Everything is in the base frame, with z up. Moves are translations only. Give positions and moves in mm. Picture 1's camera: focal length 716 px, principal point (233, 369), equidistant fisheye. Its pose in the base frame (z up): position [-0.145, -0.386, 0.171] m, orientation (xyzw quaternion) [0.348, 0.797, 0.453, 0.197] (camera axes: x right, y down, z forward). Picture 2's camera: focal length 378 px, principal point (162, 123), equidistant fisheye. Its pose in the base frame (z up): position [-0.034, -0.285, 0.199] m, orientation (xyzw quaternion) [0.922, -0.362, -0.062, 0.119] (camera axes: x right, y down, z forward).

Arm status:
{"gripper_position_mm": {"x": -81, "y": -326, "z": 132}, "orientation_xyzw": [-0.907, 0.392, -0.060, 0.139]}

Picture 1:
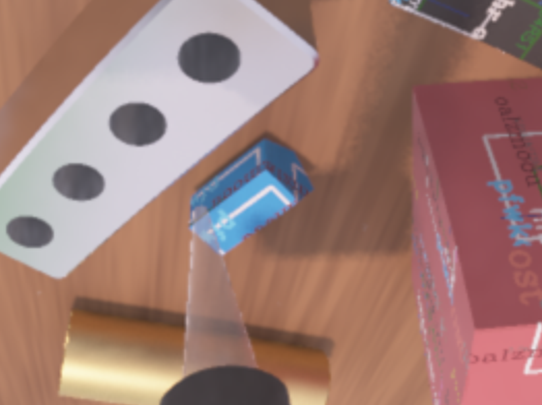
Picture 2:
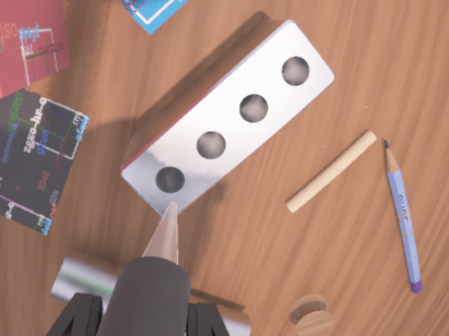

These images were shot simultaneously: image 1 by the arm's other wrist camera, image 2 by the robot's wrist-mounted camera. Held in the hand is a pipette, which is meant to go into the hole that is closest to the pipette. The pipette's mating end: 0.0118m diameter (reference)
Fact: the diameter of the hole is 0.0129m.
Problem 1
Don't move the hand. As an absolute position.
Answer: {"x": -81, "y": -326, "z": 132}
